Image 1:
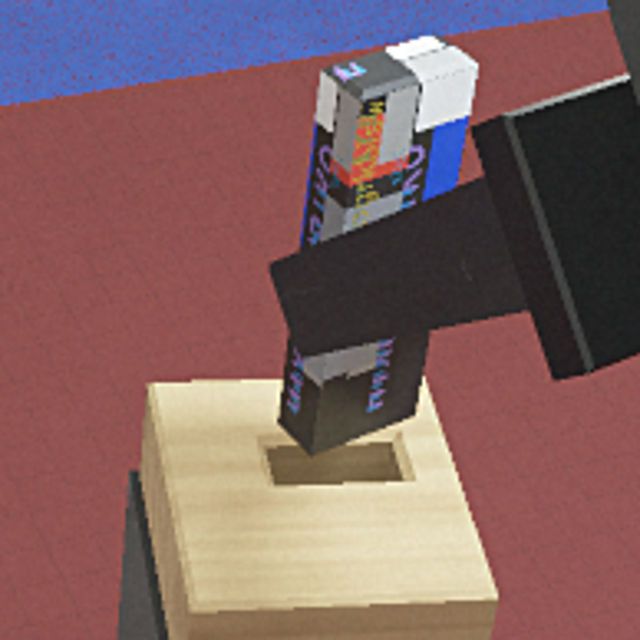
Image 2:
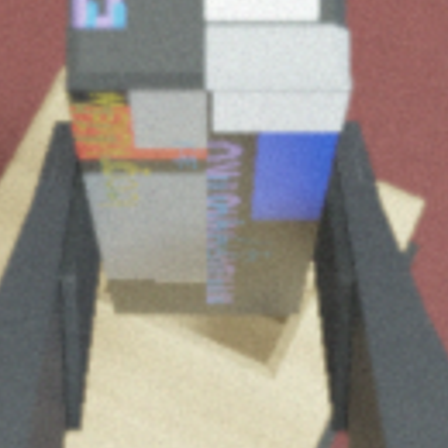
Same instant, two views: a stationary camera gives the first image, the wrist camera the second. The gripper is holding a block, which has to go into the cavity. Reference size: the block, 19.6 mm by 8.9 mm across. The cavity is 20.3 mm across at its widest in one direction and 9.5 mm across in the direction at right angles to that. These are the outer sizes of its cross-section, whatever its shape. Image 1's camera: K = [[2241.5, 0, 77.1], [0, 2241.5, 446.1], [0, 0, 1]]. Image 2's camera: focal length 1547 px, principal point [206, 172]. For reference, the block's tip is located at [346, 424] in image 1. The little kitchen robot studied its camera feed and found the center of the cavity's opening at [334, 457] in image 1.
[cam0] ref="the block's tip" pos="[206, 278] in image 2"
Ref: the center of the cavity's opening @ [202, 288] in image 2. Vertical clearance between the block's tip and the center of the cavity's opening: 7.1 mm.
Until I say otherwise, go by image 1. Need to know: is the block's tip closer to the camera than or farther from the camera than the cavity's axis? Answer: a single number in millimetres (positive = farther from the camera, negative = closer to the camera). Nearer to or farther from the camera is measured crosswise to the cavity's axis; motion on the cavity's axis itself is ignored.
-0.3
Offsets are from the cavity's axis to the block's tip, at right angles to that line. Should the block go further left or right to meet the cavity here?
left
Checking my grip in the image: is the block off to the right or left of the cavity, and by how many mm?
Right, 0.9 mm
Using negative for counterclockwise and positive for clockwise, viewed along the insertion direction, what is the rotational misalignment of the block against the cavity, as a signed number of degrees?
-25°
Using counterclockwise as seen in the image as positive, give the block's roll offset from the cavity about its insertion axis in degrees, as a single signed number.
25
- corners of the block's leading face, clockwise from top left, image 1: [285, 429], [379, 393], [406, 419], [311, 455]
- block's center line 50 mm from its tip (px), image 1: [388, 147]
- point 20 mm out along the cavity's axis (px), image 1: [350, 355]
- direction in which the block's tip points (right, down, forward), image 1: [-0.04, 0.76, 0.65]
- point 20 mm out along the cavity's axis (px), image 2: [202, 234]
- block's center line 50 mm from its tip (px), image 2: [206, 100]
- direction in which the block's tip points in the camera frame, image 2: [0.00, 0.34, 0.94]
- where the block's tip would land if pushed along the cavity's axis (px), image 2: [206, 295]
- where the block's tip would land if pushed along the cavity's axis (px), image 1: [340, 459]
